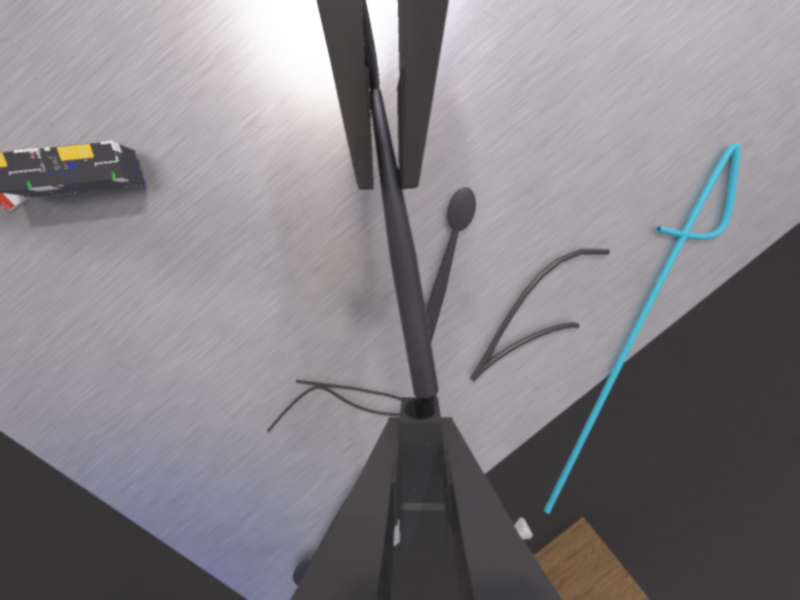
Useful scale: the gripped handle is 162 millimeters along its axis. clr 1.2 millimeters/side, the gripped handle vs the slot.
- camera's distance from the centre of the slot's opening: 13.6 cm
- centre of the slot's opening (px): [419, 408]
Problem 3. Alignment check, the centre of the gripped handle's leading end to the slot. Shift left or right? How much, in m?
0.0034 m left
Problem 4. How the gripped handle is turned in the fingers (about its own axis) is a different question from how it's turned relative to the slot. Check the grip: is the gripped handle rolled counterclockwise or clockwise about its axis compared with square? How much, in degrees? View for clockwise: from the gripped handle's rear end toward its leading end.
10° clockwise
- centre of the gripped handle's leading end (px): [427, 398]
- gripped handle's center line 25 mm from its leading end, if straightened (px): [426, 341]
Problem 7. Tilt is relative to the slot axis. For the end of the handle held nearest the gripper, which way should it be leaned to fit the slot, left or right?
right
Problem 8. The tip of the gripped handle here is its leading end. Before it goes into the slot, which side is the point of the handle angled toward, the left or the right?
It's angled toward the right.
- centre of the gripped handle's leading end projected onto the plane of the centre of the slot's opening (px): [427, 408]
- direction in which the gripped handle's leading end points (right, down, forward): [0.17, 0.98, 0.14]
